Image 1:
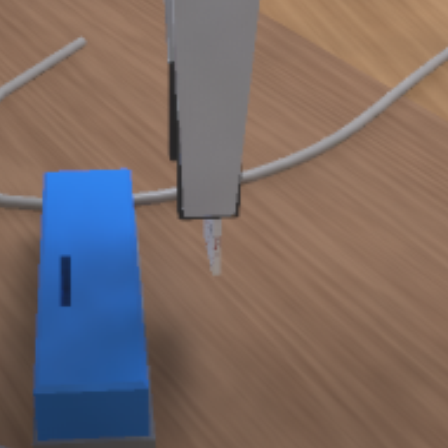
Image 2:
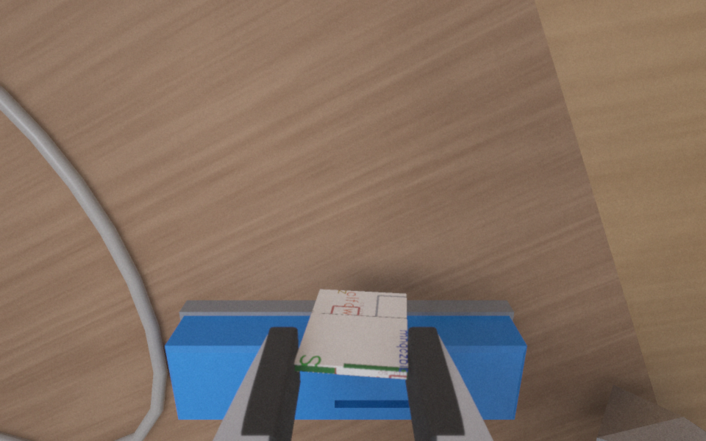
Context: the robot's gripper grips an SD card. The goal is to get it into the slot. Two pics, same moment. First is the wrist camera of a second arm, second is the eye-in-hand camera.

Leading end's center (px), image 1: (211,255)
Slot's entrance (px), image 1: (65,280)
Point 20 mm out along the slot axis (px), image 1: (61,222)
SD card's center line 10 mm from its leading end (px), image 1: (212,224)
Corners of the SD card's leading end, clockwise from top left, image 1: (204,236), (211,236), (220,275), (212,275)
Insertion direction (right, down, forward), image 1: [0.02, 0.80, 0.60]
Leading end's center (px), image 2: (362,294)
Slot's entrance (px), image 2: (373,404)
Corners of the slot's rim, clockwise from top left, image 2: (334,400), (412,400), (412,407), (334,407)
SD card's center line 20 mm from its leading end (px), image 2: (355,337)
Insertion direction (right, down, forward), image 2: [0.00, -0.36, 0.93]
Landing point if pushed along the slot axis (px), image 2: (362,287)
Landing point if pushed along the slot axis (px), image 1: (211,266)

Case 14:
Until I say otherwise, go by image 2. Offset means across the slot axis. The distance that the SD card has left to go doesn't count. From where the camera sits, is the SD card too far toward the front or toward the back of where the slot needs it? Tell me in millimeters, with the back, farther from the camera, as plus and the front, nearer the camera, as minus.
-42.8 mm

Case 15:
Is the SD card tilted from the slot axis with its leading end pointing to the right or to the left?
Right

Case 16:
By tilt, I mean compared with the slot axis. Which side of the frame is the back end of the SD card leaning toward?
Left

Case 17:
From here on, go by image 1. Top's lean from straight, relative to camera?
6° away from the camera.
